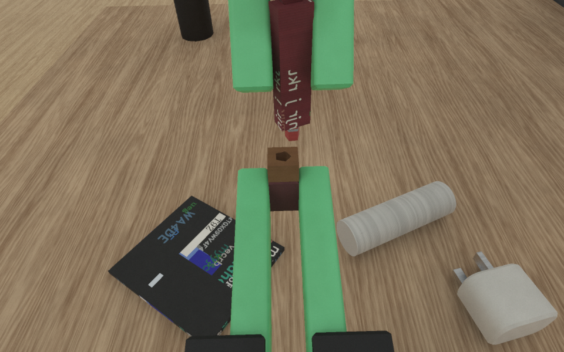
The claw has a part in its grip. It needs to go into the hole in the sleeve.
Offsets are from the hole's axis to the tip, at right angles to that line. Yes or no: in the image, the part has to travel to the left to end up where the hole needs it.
Yes
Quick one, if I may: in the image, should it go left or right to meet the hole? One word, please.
left
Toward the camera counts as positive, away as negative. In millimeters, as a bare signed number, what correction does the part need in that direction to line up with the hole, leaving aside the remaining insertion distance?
6.0
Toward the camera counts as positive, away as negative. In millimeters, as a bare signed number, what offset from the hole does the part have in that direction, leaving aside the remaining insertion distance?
-6.0
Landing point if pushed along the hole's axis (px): (292, 145)
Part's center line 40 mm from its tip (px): (291, 25)
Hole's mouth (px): (282, 156)
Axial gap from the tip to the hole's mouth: 3.9 mm
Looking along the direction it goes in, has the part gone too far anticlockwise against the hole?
Yes
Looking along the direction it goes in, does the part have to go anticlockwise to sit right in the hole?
No
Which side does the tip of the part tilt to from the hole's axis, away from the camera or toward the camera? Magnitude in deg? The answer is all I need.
Away, 3°
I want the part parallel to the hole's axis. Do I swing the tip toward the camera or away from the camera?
Toward
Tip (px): (292, 137)
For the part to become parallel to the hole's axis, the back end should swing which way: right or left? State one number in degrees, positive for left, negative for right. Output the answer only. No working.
0
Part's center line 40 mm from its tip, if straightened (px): (291, 23)
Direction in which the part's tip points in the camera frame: [0.03, 0.71, 0.70]
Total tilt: 3°
